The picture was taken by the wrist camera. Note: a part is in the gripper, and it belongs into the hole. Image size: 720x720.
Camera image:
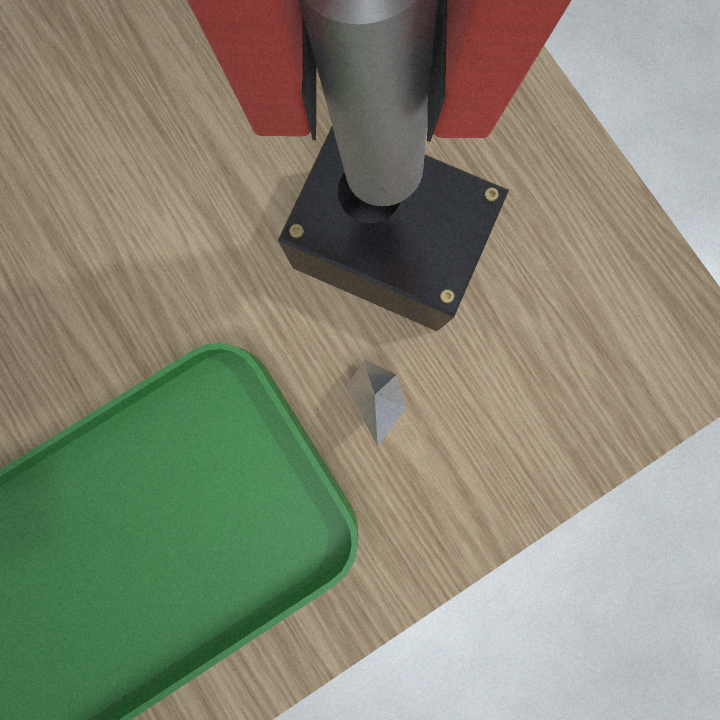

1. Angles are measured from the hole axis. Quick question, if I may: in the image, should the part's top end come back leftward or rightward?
It should come back 6° rightward.
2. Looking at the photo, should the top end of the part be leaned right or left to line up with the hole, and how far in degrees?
Right, 6°
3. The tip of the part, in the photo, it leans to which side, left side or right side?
right
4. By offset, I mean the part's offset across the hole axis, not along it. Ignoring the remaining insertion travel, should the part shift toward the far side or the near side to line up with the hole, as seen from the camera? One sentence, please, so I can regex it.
It should shift toward the far side.
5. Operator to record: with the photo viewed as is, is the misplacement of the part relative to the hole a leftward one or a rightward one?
Rightward
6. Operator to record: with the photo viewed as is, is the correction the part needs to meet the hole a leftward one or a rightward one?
Leftward
